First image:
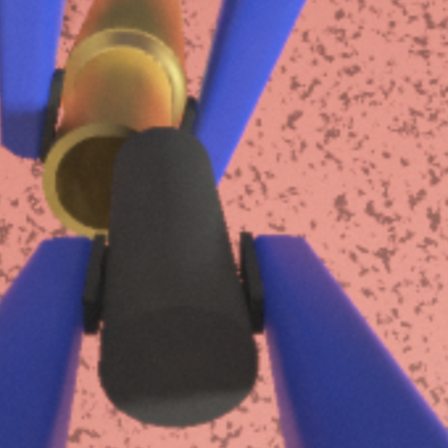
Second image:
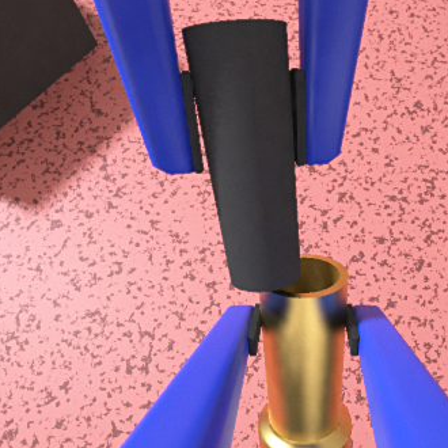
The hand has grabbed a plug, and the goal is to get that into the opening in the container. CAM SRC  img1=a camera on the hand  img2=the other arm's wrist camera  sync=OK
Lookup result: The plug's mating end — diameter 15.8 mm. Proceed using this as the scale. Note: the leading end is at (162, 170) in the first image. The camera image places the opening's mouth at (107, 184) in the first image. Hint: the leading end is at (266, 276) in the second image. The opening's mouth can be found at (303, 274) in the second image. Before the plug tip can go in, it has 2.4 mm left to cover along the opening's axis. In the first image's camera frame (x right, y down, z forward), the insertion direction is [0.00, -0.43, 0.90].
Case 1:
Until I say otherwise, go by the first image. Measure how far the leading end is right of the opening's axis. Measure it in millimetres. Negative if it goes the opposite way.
+8.3
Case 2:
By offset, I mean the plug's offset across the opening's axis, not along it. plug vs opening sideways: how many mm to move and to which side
8.3 mm, left
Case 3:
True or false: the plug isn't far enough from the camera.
True
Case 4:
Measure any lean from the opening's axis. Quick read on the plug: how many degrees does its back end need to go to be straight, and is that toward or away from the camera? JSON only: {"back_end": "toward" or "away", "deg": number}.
{"back_end": "toward", "deg": 5}
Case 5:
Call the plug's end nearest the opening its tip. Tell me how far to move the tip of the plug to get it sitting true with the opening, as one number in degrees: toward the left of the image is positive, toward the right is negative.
-3°
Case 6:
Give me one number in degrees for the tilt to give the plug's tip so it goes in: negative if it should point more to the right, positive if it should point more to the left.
-3°
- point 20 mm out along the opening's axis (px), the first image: (96, 245)
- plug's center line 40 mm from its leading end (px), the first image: (176, 345)
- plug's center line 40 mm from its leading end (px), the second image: (238, 55)
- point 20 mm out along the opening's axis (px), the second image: (302, 185)
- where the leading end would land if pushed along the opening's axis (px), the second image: (266, 285)
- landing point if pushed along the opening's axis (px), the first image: (162, 164)
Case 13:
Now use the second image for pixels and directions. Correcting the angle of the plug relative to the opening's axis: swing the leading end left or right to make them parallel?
left
